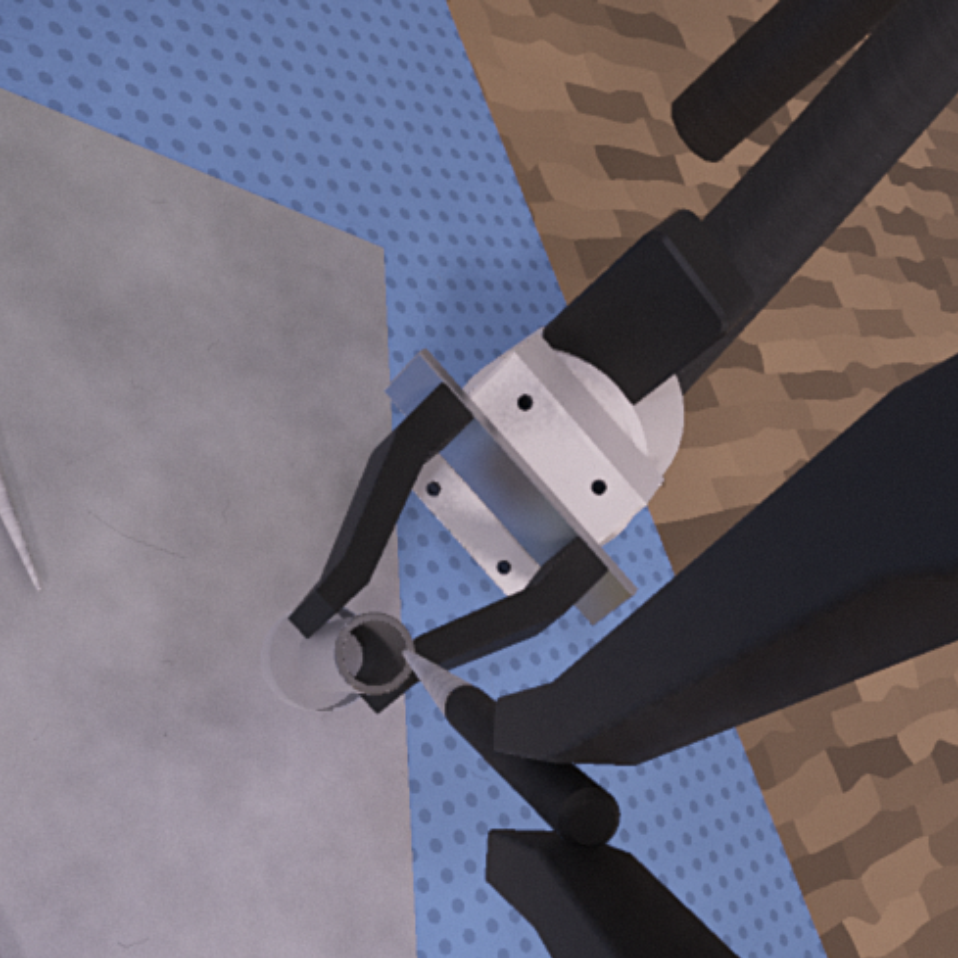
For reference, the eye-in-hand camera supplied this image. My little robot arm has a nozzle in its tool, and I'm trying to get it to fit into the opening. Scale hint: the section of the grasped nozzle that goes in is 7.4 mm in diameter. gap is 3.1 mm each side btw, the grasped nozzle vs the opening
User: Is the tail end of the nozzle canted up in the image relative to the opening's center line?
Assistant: No
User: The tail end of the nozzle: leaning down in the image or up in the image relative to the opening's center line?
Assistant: Down
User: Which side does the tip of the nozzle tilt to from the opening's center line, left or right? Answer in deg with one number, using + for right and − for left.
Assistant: 1
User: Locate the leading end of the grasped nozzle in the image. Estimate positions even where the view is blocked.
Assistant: (405,652)
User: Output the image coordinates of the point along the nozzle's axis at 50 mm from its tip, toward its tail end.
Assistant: (465,706)
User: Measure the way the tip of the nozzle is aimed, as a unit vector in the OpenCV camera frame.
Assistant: [-0.24, -0.21, 0.95]
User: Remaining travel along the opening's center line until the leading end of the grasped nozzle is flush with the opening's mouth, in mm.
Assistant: Unclear from nearly end-on: roughly 0 to 13 mm. A side view would help.
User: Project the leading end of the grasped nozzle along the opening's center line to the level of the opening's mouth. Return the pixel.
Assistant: (395,653)
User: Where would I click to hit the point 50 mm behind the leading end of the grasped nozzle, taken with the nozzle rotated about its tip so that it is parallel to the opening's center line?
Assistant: (474,647)
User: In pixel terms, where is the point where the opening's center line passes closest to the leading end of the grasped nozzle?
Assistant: (385,652)
